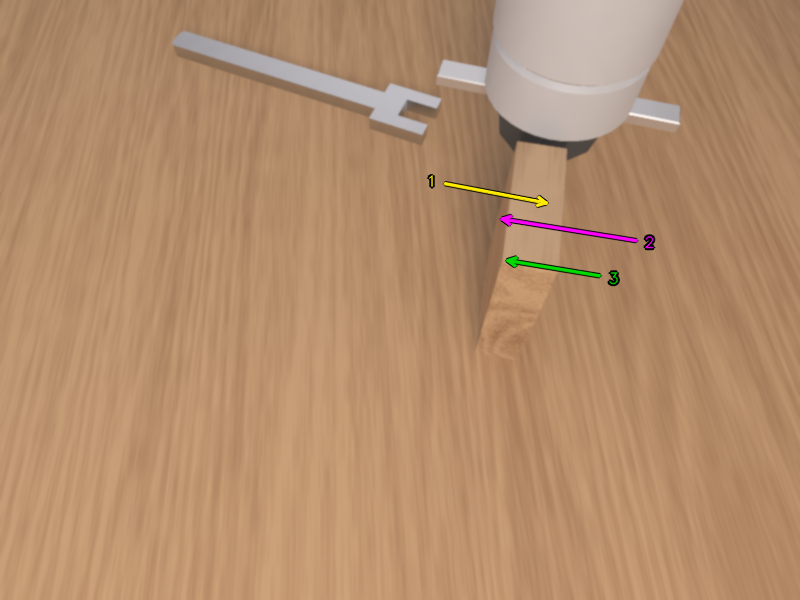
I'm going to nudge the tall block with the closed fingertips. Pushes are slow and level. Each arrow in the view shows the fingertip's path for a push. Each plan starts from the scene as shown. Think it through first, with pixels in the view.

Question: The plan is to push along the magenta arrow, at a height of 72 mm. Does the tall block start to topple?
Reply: Center of mass: [517, 258]
Path: [636, 240] to [502, 219]
The push is 72 mm up, and the edge of the base is 11 mm past the center of mass.
Tipping takes table friction over about 0.2, and most tables have more.
Answer: Yes

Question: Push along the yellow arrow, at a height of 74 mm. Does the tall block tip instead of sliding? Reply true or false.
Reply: Center of mass: [517, 258]
Path: [445, 183] to [546, 202]
The push is 74 mm up, and the edge of the base is 12 mm past the center of mass.
Tipping takes table friction over about 0.2, and most tables have more.
Answer: true
